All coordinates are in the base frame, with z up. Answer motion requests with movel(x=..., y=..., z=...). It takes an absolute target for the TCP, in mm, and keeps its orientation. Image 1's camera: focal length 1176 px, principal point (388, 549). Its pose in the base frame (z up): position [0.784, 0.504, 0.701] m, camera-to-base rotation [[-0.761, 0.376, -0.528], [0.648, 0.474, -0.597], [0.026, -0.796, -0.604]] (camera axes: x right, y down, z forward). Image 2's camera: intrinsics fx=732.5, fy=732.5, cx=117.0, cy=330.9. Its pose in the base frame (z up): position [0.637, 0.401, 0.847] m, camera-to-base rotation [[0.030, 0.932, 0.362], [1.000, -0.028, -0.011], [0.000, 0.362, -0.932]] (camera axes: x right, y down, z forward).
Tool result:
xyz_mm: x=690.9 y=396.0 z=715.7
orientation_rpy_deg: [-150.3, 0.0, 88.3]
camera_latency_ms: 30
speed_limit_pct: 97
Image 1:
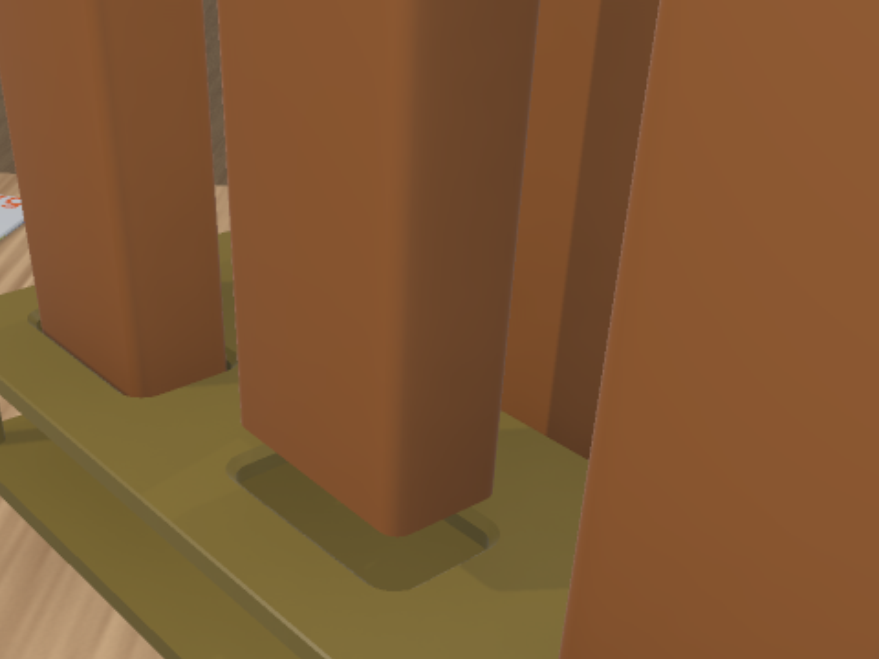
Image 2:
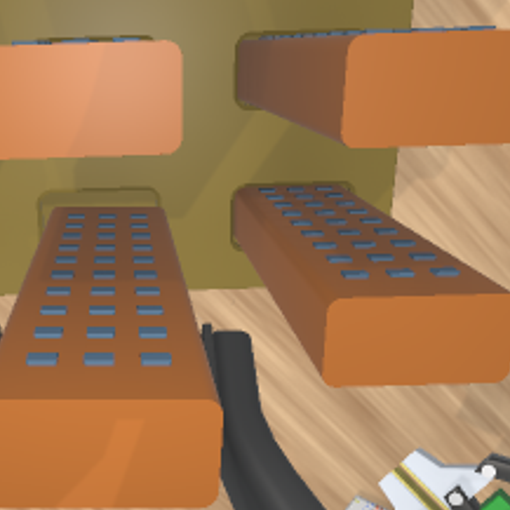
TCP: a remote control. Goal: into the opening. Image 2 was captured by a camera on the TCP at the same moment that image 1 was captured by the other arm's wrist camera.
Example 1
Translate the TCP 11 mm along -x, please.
movel(x=679.9, y=396.0, z=715.7)
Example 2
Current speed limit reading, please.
97%
